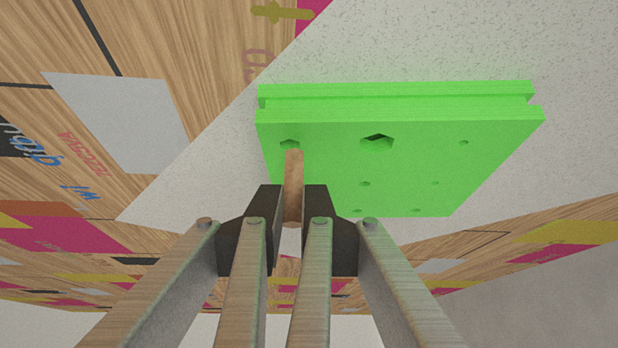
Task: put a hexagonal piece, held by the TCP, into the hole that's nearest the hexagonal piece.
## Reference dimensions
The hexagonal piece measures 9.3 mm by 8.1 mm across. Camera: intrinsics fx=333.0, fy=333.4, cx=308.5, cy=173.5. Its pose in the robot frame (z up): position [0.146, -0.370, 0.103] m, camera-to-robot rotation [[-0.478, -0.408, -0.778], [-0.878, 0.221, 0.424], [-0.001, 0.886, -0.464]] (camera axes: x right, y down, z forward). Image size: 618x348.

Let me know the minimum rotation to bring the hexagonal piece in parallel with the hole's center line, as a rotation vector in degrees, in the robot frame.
[0, 0, 0]
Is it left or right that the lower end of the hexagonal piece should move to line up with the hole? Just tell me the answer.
Left
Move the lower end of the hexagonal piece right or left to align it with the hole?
Left
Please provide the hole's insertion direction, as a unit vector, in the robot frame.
[0.00, 0.00, -1.00]
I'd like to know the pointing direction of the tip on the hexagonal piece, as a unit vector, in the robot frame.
[0.00, 0.00, -1.00]
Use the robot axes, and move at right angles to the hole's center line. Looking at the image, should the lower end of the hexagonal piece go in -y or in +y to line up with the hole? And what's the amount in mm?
2.0 mm +y
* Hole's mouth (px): (290, 145)
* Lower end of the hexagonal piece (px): (294, 153)
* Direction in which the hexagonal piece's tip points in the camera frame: [0.00, -0.89, 0.46]
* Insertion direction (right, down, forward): [0.00, -0.89, 0.46]
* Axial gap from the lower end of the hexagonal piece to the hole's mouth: 4.4 mm
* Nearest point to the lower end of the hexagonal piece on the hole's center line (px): (289, 153)
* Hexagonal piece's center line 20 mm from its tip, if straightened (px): (293, 194)
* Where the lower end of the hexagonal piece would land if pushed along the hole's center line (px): (294, 144)
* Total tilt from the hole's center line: 0 deg
